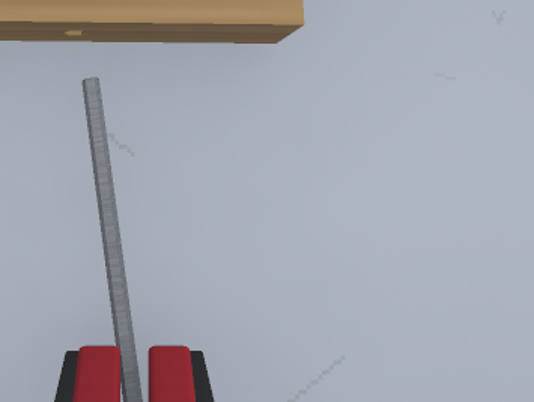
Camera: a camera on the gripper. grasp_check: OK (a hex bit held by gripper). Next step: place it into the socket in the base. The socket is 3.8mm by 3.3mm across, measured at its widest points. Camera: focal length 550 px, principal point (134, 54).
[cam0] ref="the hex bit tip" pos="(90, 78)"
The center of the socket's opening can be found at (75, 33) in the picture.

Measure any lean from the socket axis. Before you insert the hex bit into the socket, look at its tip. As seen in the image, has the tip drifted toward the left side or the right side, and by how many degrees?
The left side, 8 degrees
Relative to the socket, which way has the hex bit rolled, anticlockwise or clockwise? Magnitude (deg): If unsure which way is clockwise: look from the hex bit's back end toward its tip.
Can't tell exactly from this view: somewhere between 12° clockwise and 29° anticlockwise. I'd look again from closer, or from another side.
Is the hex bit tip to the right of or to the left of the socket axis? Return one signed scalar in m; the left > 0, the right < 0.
-0.003
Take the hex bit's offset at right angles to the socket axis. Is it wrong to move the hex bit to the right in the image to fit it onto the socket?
Yes
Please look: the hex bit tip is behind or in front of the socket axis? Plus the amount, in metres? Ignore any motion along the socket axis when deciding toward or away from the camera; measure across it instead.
0.000 m
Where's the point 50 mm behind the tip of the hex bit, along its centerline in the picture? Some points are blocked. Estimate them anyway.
(130, 382)
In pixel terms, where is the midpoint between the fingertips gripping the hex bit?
(134, 387)
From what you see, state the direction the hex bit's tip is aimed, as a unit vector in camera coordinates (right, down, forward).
[-0.14, -0.97, 0.18]
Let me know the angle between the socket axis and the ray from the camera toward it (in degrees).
77°
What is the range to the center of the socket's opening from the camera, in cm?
10.0 cm
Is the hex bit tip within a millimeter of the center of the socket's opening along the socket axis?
no
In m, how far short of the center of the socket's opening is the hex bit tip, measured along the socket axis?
0.008 m
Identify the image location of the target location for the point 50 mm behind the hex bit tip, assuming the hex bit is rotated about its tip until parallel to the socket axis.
(85, 386)
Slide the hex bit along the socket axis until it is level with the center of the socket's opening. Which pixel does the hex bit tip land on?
(90, 34)
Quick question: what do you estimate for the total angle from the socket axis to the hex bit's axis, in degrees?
8°
